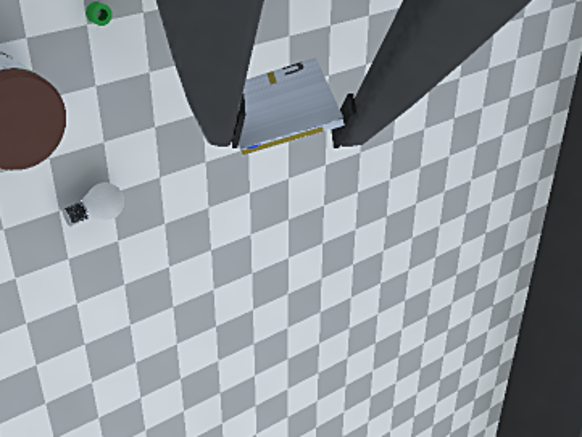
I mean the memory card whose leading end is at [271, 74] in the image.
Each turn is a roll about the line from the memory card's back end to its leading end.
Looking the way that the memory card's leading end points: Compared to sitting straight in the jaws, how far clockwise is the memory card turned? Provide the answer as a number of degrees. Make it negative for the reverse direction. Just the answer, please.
-20

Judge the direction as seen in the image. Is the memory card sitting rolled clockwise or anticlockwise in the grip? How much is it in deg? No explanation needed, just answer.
Anticlockwise, 20 degrees
